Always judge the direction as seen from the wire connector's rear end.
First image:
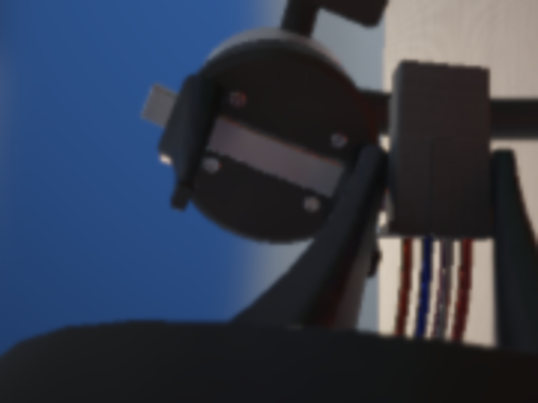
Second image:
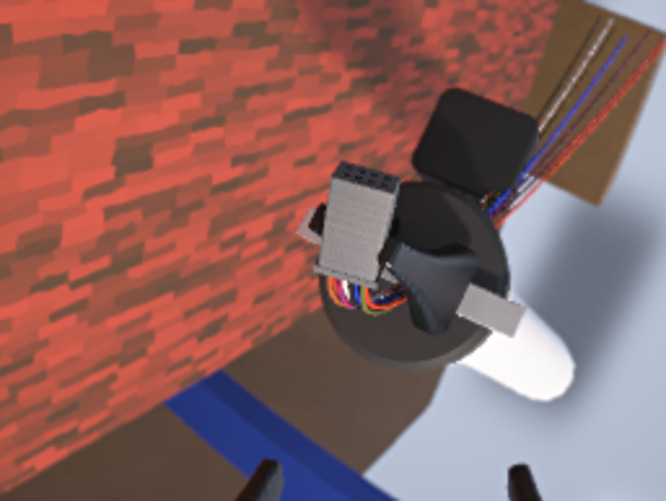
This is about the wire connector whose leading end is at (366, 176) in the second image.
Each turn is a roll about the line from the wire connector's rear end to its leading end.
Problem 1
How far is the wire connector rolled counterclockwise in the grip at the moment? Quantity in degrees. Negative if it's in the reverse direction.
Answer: -16.2
